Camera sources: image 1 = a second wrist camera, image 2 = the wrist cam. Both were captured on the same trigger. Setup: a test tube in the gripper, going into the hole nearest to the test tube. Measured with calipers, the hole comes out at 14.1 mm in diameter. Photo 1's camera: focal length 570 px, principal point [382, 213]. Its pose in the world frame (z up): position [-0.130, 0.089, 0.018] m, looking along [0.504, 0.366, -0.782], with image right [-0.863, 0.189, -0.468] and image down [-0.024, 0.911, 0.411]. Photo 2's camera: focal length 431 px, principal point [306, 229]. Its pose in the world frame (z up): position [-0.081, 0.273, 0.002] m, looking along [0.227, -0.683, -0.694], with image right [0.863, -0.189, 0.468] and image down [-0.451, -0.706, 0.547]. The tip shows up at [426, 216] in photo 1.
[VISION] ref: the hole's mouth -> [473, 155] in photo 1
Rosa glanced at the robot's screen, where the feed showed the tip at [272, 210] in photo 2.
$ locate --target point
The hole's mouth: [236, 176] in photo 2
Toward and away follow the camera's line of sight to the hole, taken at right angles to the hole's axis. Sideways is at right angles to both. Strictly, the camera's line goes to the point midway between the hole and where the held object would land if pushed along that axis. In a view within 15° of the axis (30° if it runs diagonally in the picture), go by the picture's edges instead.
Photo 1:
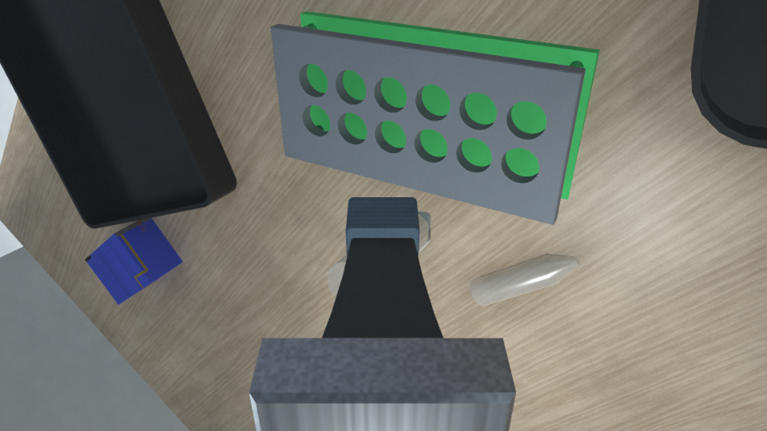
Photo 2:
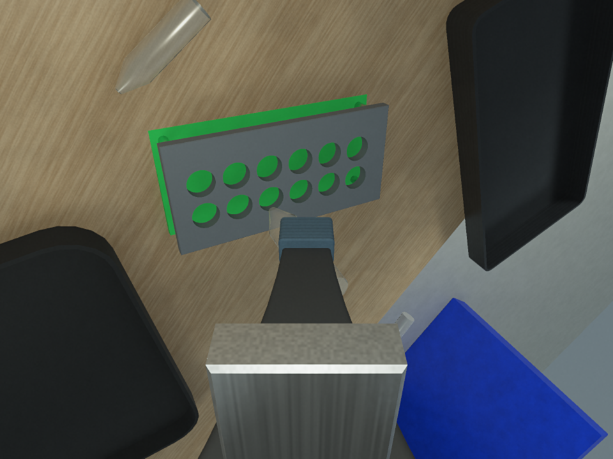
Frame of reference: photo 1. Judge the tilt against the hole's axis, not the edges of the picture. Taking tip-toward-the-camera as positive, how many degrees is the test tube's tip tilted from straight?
-7.2 degrees
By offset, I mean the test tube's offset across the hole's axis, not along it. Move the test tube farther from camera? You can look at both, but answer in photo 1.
No
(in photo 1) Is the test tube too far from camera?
Yes
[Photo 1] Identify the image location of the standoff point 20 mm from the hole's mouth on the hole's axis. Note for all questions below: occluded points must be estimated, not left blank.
[453, 178]
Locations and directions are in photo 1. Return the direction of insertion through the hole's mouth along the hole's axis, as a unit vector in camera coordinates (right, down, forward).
[0.47, -0.48, 0.74]
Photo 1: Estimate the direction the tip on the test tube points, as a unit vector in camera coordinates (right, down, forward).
[0.46, -0.35, 0.81]
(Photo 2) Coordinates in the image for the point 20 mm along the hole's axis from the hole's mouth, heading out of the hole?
[251, 193]
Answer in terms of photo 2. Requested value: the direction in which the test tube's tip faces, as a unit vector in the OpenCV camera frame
[-0.46, -0.60, 0.65]
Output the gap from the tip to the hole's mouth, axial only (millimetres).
42.9 mm
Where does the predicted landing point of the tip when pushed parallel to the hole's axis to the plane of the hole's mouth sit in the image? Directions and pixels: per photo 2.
[236, 171]
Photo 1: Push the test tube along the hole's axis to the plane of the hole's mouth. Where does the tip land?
[473, 161]
